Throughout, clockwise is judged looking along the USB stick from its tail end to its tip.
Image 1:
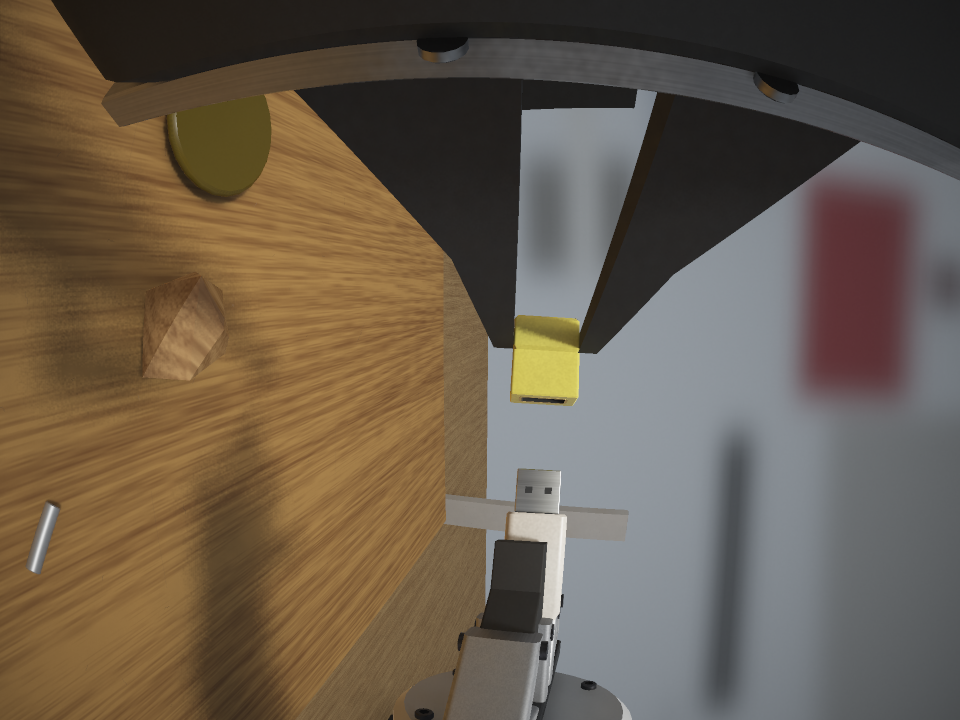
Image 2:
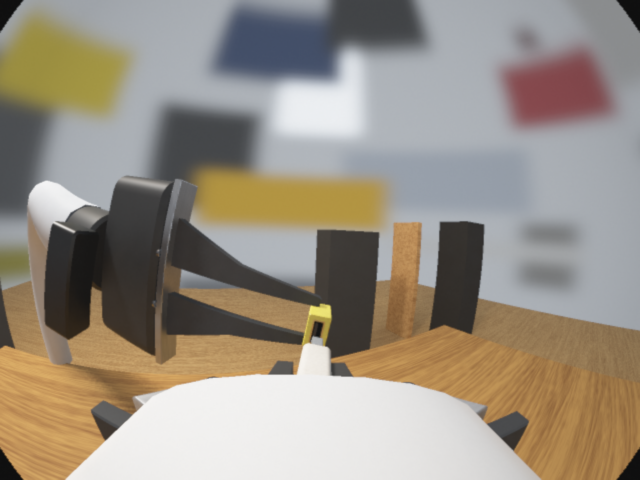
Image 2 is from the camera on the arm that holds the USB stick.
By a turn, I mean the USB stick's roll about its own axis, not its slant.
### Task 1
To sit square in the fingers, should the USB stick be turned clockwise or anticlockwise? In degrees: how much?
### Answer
10.4° anticlockwise

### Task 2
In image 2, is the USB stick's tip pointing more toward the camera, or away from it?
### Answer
away

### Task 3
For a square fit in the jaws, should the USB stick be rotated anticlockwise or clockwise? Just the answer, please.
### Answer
anticlockwise
